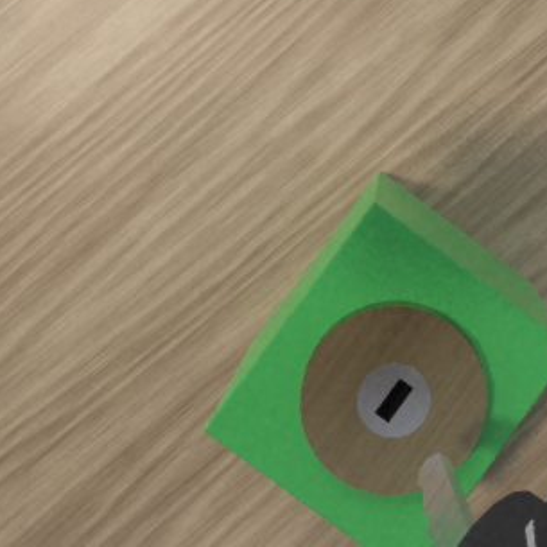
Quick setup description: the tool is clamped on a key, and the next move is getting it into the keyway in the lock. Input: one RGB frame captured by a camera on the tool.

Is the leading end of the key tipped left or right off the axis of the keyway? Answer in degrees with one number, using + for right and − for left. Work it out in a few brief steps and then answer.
Leading end at [429, 468]
20 mm back along its center line: [448, 522]
If it were straight, that would be at [434, 523]
The difference has a component of 14.1 px right
At about 7.52 px/mm, that's 14.1 / 7.52 = 1.9 mm
Its tail end leans asin(1.9 / 20) = 5° that way, so its leading end points left
Answer: -5
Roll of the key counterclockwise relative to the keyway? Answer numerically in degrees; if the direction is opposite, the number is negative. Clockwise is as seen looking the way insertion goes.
+1
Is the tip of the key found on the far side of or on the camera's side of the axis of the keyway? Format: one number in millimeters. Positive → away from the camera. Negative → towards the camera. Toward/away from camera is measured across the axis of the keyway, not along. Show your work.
Leading end at [429, 468], keyway at [394, 400]
Gap along the axis ≈ 20.0 mm
Pushed straight in, it lands at [426, 424]
Its miss has a component of 26.2 px away from the camera
Scale that way ≈ 5.92 px/mm
Offset = 26.2 / 5.92 = 4.4 mm
Answer: +4.4
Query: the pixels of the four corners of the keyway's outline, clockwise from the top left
[399, 378], [413, 388], [388, 423], [374, 412]
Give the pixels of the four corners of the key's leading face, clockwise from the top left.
[427, 458], [439, 466], [431, 477], [419, 469]
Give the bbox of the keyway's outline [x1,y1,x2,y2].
[374, 378, 413, 423]
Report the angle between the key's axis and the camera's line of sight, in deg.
21
